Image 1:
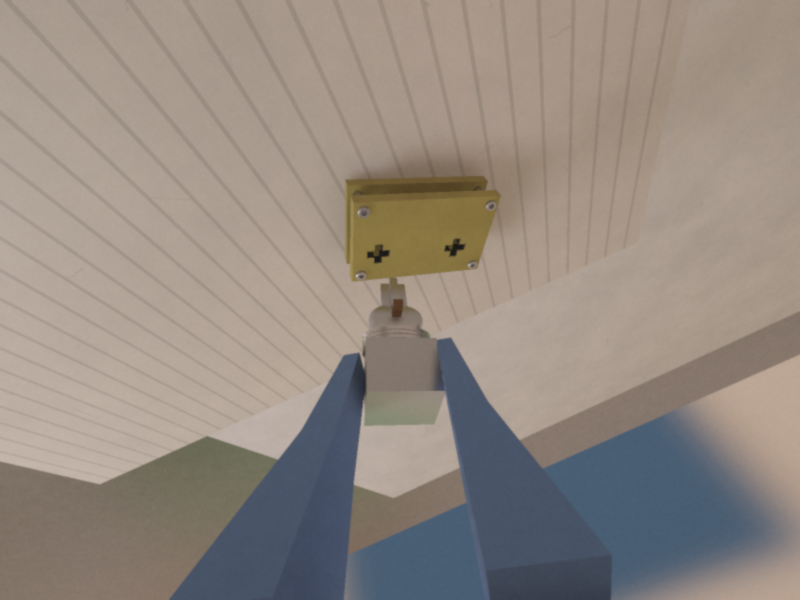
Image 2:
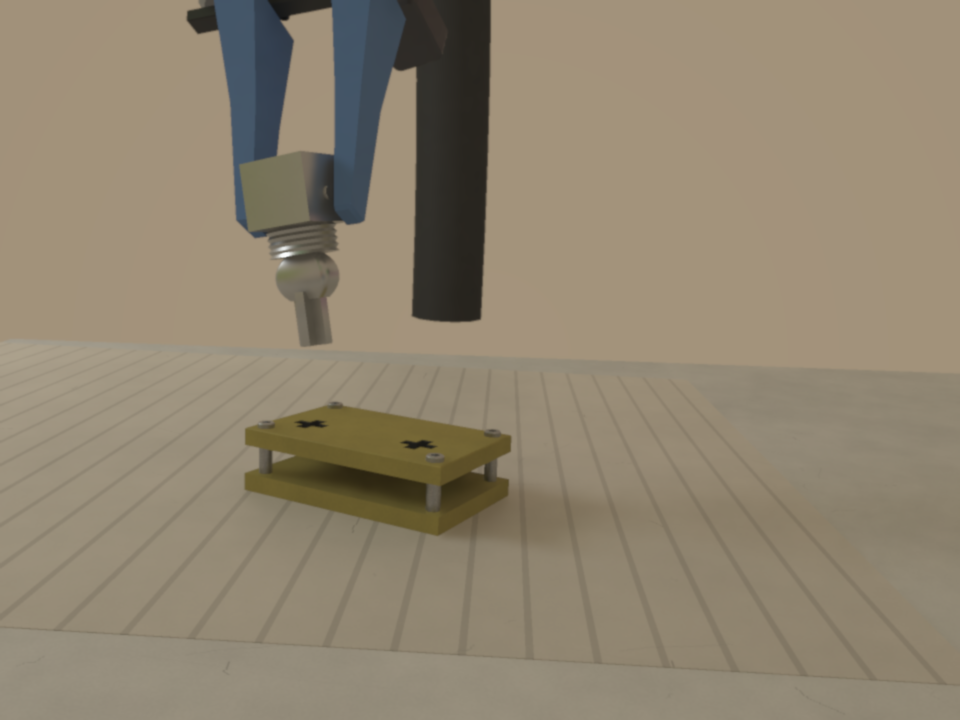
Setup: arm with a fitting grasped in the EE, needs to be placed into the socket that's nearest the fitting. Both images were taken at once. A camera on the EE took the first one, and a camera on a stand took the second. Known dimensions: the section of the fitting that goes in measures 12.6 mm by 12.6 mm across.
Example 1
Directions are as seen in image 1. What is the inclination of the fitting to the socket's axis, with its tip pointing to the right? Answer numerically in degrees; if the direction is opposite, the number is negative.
10.5
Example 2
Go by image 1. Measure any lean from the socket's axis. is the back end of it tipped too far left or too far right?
left
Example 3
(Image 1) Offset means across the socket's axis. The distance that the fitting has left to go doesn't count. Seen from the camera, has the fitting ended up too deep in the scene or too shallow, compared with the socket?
Too shallow
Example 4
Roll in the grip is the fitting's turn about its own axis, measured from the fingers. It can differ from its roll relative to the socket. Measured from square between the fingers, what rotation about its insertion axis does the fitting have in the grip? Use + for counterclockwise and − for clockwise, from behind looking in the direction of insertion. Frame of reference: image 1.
-15.4°
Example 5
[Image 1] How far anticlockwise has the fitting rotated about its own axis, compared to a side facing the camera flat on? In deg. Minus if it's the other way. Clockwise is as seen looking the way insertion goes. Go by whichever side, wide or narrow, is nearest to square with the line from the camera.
-8.9
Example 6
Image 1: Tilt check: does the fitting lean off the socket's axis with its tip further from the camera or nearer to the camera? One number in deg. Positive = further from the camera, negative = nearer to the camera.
4.3
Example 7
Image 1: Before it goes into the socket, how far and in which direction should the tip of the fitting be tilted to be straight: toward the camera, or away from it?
4.3° toward the camera
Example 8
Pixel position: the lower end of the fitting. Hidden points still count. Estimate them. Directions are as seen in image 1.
x=392, y=286
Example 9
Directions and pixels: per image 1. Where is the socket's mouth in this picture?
x=378, y=254
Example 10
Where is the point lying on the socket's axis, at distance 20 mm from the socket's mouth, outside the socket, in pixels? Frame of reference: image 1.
x=386, y=276
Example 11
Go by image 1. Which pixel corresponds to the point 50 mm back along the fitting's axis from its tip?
x=399, y=365
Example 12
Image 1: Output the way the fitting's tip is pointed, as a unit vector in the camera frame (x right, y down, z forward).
[-0.08, -0.70, 0.71]
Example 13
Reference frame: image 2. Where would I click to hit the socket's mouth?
x=311, y=424
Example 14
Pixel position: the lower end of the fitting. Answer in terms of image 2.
x=316, y=345
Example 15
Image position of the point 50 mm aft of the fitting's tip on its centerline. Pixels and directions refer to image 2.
x=298, y=213
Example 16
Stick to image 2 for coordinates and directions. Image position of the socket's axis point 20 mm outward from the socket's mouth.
x=312, y=373
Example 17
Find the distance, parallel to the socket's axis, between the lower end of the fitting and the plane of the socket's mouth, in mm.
31 mm
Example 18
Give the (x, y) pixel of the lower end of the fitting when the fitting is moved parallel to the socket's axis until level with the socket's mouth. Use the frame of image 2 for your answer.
x=314, y=422
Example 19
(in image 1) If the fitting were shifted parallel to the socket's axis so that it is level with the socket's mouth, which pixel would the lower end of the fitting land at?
x=378, y=251
